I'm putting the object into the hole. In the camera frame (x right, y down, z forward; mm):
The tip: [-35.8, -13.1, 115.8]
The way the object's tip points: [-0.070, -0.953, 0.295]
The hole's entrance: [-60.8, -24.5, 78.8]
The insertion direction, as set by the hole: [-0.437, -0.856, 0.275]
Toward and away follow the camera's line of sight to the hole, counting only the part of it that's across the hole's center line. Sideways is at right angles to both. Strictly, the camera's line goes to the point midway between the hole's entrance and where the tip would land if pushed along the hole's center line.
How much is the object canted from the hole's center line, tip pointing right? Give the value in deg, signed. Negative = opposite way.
21
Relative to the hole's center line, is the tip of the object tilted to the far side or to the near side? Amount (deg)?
Near side, 6°
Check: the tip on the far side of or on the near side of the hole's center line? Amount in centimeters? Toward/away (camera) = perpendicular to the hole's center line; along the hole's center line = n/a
Far side, 3.17 cm
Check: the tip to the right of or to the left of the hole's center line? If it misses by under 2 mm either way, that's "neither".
Right
